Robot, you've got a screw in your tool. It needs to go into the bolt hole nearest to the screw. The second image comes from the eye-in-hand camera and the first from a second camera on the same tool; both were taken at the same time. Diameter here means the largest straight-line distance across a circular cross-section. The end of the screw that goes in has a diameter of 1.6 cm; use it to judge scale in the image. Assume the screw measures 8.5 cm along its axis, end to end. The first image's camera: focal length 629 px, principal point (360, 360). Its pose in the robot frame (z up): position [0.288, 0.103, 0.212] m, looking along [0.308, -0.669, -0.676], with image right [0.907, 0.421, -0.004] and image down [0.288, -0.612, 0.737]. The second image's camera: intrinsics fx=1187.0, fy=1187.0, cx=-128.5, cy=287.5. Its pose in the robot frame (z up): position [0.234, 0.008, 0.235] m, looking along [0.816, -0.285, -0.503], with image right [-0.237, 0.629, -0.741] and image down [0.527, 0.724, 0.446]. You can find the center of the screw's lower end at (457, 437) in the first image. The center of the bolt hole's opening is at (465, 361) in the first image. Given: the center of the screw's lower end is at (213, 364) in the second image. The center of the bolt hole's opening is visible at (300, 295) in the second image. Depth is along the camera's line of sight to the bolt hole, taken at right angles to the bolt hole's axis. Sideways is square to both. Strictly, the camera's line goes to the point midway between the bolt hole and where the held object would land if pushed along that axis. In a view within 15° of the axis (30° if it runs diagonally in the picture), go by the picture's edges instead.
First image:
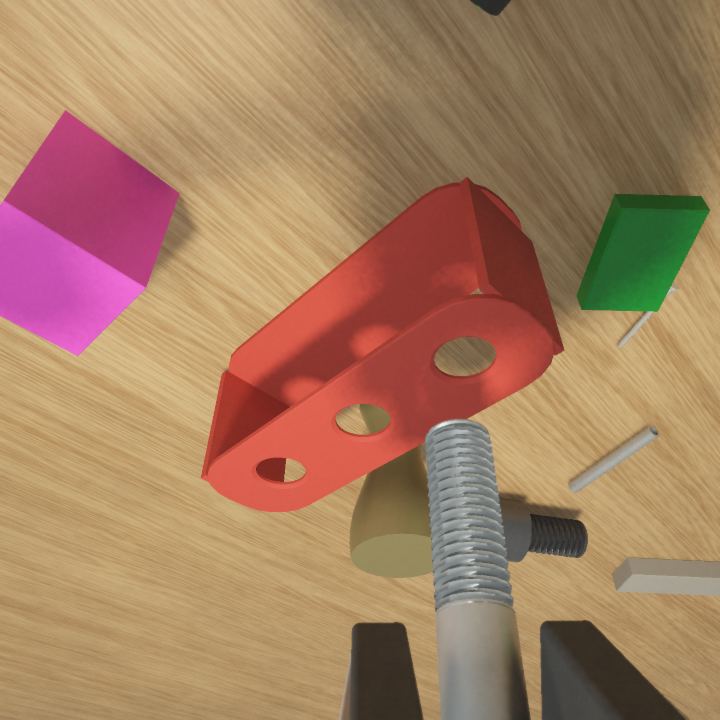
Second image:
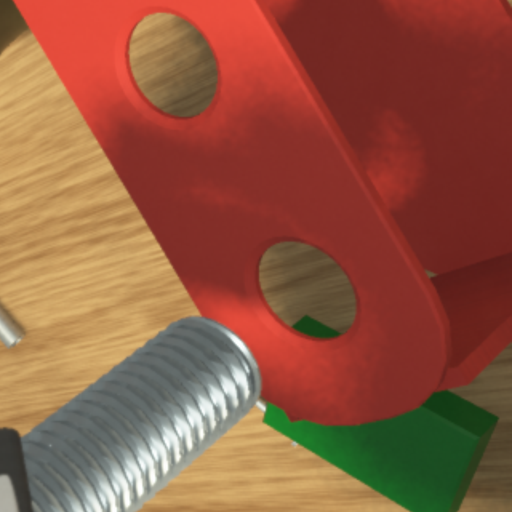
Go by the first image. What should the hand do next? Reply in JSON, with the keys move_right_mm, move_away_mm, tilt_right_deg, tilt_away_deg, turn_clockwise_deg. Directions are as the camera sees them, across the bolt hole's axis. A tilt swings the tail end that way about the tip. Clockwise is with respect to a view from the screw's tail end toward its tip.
{"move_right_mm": 4.6, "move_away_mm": 4.0, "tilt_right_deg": 1, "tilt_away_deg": 1, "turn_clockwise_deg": 0}
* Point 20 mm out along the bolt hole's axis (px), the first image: (474, 419)
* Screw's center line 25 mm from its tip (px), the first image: (466, 531)
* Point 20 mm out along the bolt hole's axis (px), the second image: (222, 357)
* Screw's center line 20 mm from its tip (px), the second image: (123, 437)
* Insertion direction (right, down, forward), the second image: [0.74, -0.45, 0.50]
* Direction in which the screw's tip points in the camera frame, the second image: [0.73, -0.44, 0.53]
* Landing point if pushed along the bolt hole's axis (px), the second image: (324, 275)
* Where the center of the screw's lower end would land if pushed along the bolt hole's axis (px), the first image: (447, 354)

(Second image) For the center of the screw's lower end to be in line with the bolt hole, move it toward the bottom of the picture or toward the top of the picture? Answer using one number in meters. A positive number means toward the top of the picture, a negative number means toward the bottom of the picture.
0.0000
